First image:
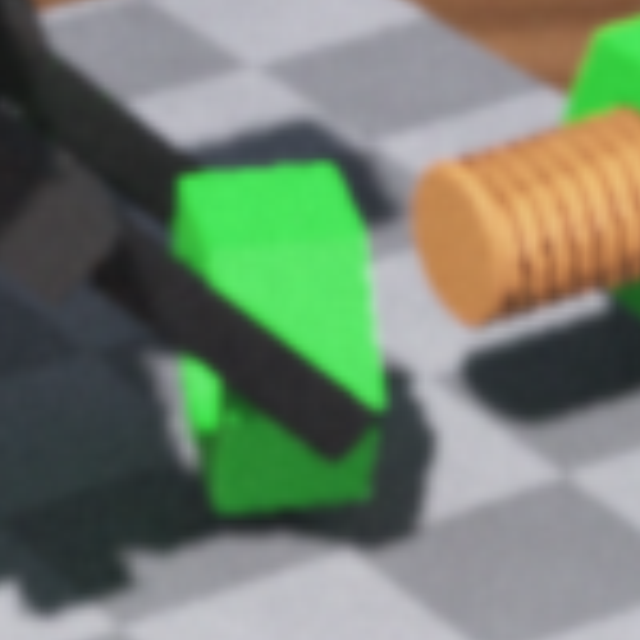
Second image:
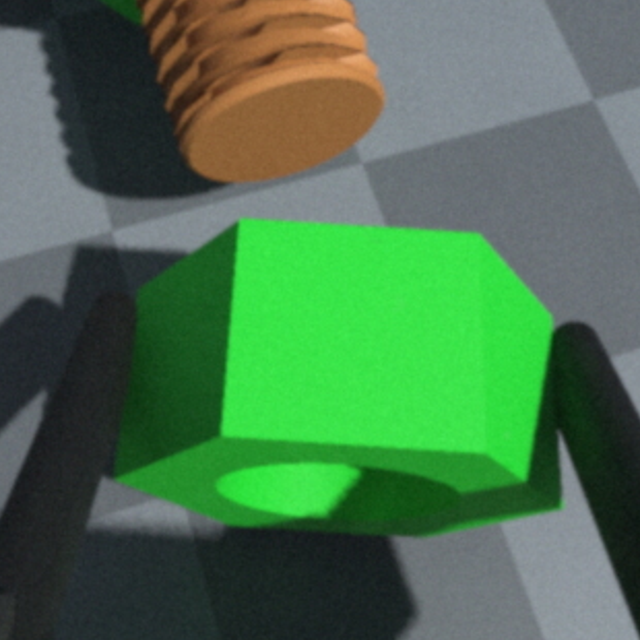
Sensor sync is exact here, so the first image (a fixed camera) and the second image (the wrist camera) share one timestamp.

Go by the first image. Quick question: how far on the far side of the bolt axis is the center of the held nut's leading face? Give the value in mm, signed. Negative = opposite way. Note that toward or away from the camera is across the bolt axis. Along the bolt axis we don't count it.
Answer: 2

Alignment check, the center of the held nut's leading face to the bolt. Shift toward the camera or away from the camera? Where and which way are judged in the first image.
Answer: toward

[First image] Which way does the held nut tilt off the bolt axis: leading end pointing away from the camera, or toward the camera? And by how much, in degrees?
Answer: toward, 16 deg

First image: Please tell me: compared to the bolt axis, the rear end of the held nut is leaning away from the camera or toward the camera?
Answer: away

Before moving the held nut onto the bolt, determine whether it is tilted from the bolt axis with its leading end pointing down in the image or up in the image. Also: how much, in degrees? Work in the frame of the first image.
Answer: down, 11 deg

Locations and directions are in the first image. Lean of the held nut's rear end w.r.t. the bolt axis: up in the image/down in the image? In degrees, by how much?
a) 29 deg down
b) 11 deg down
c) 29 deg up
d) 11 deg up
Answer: d
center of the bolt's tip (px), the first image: [453, 248]
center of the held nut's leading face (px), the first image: [349, 332]
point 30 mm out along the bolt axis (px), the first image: [261, 306]
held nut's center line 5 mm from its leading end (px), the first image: [312, 336]
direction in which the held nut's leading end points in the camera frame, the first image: [0.98, -0.12, 0.18]
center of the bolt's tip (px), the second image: [286, 133]
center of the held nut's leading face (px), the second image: [344, 300]
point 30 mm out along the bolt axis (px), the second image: [373, 396]
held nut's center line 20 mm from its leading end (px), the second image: [338, 490]
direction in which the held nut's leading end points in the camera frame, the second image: [0.06, -0.87, 0.49]
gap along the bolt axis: 18 mm
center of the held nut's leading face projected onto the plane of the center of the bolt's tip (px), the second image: [297, 158]
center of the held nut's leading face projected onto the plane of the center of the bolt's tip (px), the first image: [461, 298]

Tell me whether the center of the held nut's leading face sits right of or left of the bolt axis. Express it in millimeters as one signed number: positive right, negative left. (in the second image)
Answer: 0
